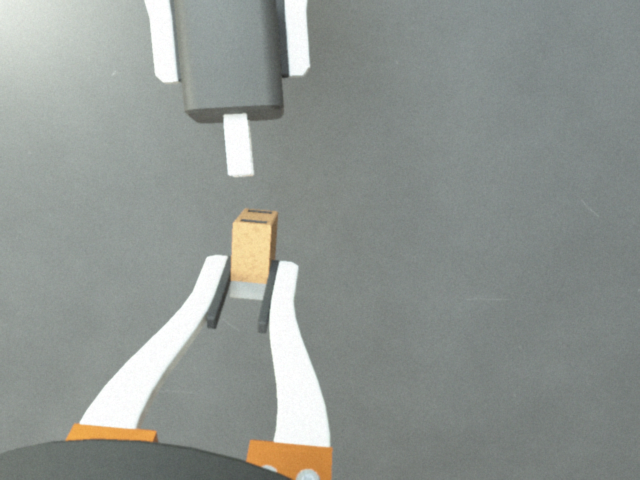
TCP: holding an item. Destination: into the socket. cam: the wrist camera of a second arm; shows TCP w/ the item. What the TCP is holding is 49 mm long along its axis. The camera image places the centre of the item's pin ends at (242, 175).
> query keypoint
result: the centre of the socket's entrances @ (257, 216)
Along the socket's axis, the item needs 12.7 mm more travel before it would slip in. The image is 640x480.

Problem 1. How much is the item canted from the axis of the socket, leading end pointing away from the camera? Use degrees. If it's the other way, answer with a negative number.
-11
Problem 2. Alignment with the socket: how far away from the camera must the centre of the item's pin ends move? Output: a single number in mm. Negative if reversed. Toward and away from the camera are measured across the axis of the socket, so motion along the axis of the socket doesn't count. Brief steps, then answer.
Leading end at (242, 175), socket at (257, 216)
Gap along the axis ≈ 12.7 mm
Pushed straight in, it lands at (240, 216)
Its miss has a component of 1.5 px towards the camera
Scale that way ≈ 0.8 px/mm
Offset = 1.5 / 0.8 = 1.9 mm
So: 1.9
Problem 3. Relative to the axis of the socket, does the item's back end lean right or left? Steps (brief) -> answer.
Leading end at (242, 175)
30 mm back along its center line: (233, 72)
If it were straight, that would be at (246, 69)
The difference has a component of 13.7 px left
At about 3.55 px/mm, that's 13.7 / 3.55 = 3.9 mm
Its back end leans asin(3.9 / 30) = 7° that way, so its leading end points right
So: left
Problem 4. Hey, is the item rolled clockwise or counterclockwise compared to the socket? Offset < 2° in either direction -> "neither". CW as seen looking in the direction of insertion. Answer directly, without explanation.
counterclockwise
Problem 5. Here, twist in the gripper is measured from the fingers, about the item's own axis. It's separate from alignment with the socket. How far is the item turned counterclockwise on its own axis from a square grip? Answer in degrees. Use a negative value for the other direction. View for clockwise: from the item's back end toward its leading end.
0
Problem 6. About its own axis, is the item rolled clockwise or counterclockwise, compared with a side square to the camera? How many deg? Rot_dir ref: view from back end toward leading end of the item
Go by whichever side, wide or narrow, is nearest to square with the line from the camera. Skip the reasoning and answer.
4° clockwise
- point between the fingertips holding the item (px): (234, 79)
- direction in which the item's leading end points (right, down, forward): [0.07, 0.99, 0.10]
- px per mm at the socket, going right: 3.2
